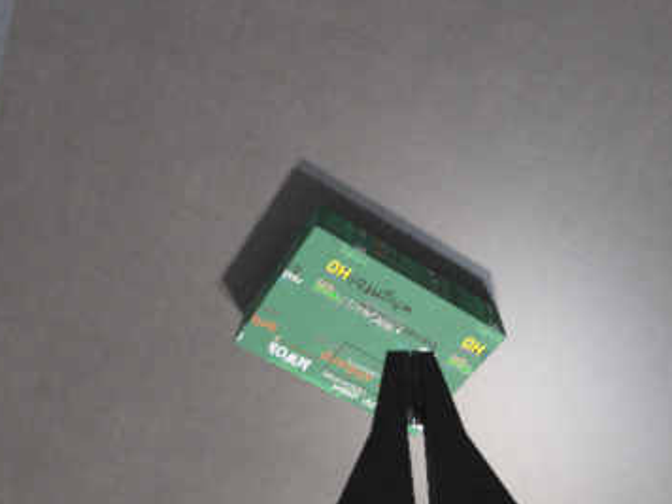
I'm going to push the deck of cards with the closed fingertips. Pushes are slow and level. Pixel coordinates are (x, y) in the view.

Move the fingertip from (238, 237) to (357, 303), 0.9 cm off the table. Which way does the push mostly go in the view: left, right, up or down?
right

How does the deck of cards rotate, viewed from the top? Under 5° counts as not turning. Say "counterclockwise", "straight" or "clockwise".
clockwise
